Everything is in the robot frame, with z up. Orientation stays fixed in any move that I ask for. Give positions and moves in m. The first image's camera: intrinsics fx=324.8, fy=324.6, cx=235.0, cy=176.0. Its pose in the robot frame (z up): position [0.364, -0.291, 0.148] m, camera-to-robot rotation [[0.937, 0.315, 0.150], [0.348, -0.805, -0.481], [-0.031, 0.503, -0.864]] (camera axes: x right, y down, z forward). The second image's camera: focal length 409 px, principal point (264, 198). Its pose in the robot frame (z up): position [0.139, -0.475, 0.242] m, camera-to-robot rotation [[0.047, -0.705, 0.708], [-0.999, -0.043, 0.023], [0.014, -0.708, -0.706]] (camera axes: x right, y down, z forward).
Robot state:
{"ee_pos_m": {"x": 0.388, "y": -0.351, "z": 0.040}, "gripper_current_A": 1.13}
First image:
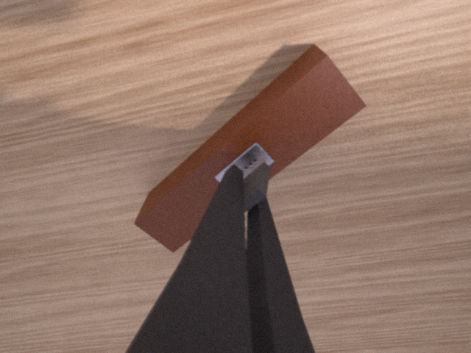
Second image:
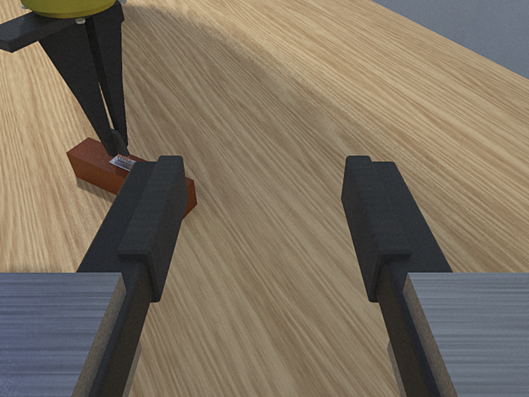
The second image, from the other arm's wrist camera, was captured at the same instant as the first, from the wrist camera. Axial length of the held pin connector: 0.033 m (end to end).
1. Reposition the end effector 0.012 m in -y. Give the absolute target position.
{"x": 0.388, "y": -0.363, "z": 0.040}
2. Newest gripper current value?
1.13 A
